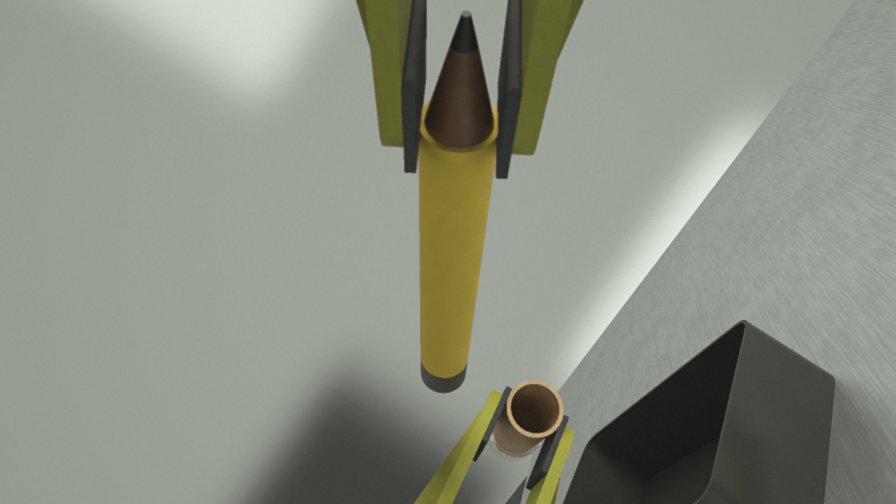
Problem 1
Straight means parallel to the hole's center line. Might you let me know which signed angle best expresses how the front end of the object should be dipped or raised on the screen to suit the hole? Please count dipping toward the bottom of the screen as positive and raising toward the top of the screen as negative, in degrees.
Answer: -9.7°
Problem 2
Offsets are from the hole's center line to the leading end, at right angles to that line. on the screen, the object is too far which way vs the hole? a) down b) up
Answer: b
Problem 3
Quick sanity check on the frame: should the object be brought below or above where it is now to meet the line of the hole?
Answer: Below
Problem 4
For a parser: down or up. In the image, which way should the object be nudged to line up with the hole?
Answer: down
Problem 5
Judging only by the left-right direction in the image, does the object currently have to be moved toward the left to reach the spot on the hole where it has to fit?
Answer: No
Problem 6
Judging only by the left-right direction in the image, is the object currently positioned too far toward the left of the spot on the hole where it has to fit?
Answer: Yes
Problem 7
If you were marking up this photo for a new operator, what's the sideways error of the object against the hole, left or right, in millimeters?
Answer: Left, 29.4 mm
